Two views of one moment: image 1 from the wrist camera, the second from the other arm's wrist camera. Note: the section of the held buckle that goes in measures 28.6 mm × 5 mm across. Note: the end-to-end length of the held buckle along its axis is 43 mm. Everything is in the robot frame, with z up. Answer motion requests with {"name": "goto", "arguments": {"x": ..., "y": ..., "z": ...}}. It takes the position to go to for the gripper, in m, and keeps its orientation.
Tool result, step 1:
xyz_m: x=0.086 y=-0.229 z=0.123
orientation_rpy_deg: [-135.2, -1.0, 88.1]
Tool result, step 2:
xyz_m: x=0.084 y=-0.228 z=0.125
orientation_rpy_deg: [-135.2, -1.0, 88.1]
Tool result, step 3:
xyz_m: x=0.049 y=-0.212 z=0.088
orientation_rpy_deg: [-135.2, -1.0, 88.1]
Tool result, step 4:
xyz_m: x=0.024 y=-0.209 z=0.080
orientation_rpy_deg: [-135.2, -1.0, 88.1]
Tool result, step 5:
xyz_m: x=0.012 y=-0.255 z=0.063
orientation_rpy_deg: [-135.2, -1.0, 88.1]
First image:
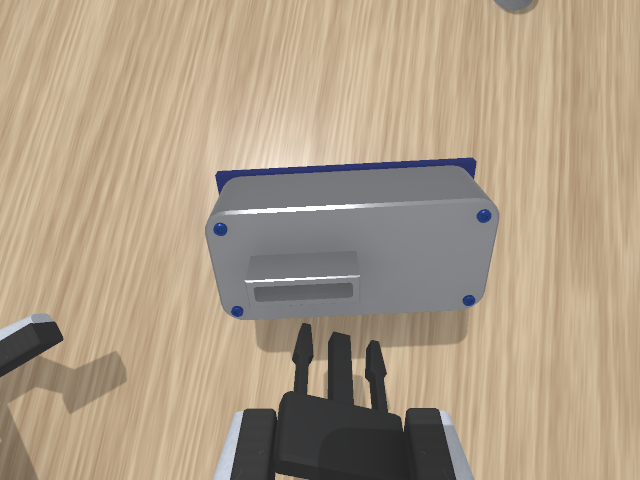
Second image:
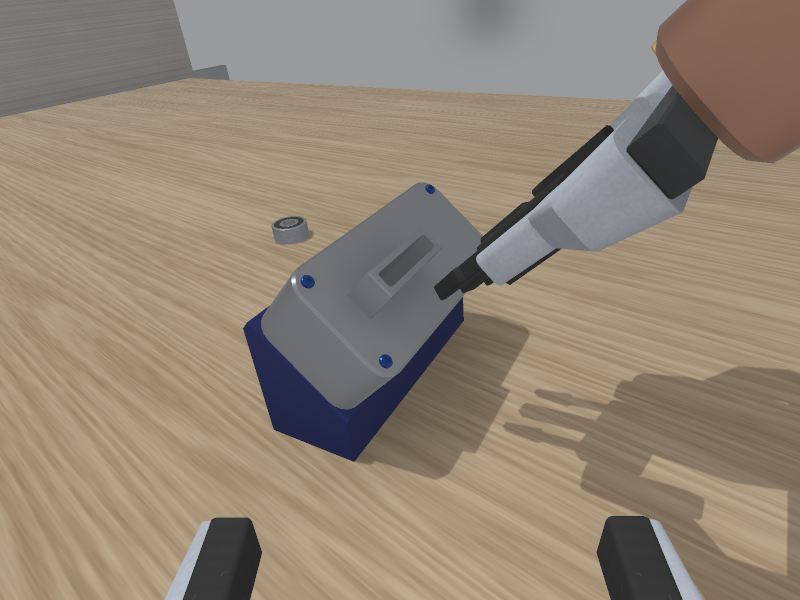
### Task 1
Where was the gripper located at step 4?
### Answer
x=0.024 y=-0.209 z=0.080
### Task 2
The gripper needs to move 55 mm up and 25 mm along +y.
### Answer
{"name": "goto", "arguments": {"x": 0.012, "y": -0.230, "z": 0.118}}
